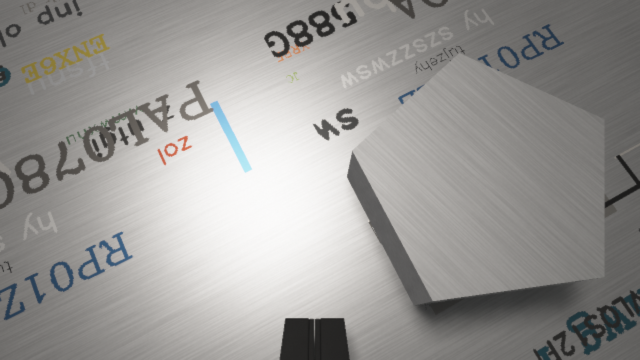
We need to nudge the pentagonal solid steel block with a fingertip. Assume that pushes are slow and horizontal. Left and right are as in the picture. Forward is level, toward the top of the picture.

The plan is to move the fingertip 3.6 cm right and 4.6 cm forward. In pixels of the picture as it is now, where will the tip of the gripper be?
(437, 169)

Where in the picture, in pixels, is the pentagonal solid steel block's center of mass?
(475, 186)

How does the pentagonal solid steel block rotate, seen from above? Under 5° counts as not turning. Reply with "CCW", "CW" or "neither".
CW
